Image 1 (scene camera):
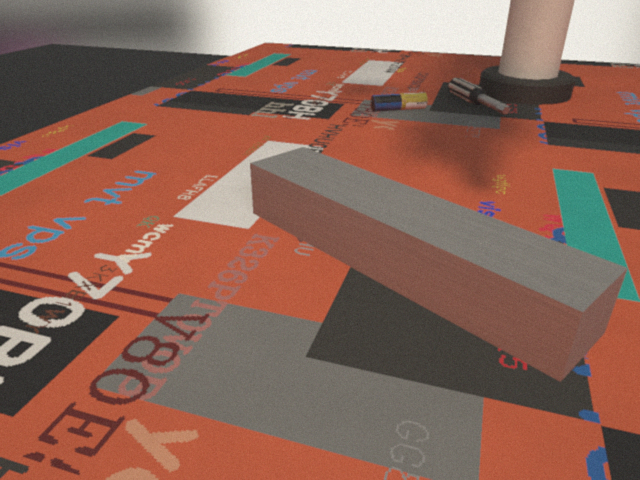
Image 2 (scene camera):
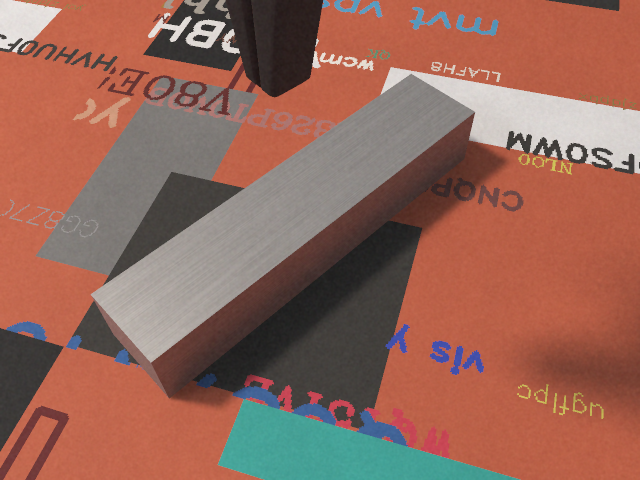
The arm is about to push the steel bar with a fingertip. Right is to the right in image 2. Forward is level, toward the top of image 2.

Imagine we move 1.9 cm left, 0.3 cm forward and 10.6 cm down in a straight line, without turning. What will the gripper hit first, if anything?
The steel bar
